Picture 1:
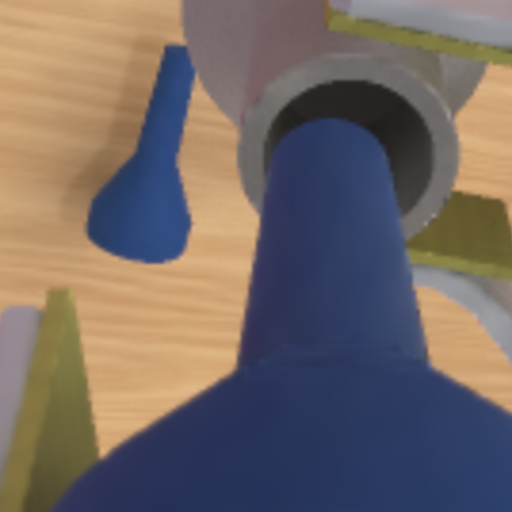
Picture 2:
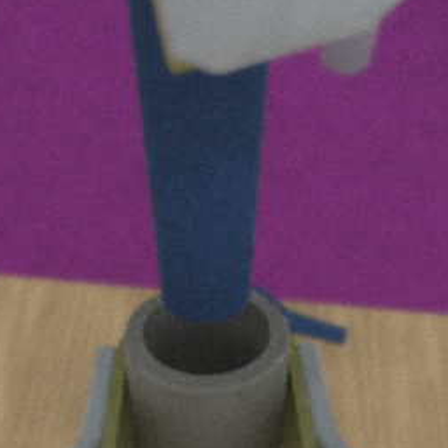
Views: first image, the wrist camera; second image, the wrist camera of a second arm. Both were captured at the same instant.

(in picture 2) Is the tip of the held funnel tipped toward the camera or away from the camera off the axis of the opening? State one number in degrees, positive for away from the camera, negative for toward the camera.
0.0
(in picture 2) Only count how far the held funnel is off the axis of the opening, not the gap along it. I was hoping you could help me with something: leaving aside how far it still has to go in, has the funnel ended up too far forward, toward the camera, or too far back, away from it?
back
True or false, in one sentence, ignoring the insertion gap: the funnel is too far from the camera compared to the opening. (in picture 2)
True, it is too far from the camera.
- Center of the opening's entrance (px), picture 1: (348, 159)
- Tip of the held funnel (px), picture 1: (329, 174)
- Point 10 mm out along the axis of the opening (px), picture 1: (351, 204)
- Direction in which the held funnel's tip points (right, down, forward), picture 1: [-0.01, -0.39, 0.92]
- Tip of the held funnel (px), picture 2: (205, 294)
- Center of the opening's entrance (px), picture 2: (206, 329)
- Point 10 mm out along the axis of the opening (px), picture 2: (205, 268)
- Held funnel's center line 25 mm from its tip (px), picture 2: (202, 113)
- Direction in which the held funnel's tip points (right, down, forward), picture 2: [0.02, 0.82, 0.57]
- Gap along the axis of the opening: 4 mm
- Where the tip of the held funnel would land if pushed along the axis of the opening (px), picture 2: (206, 319)
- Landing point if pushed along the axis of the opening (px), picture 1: (328, 155)
